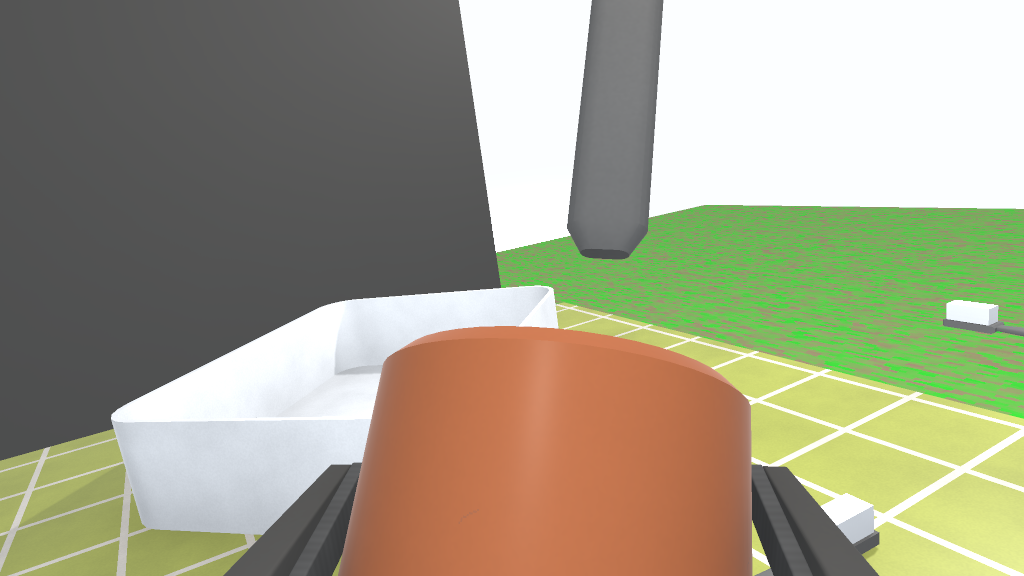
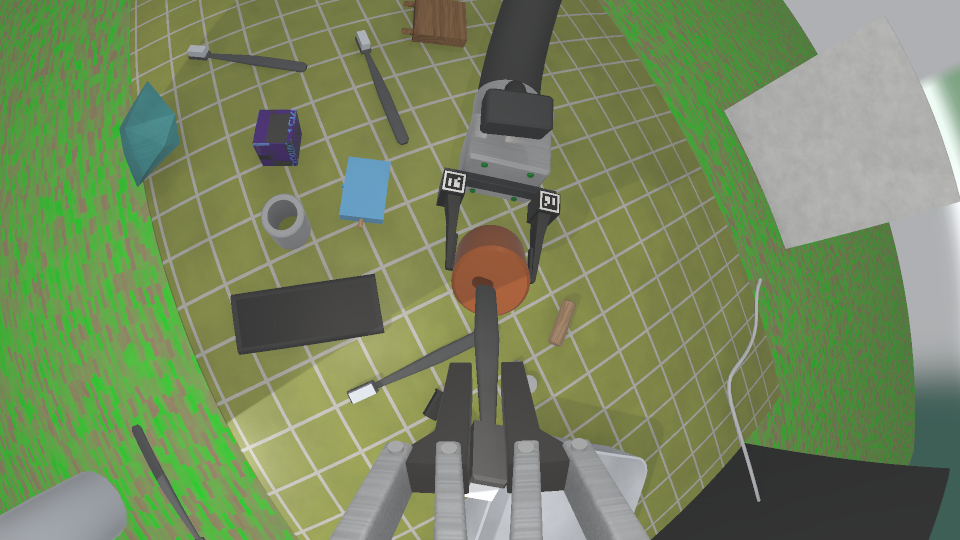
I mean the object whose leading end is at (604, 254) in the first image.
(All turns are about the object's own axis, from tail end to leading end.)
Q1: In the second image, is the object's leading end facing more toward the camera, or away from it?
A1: away
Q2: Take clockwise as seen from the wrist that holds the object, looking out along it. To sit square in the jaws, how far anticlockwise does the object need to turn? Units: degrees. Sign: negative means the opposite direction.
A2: 18
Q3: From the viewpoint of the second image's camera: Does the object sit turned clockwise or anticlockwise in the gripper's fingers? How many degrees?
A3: 18° clockwise
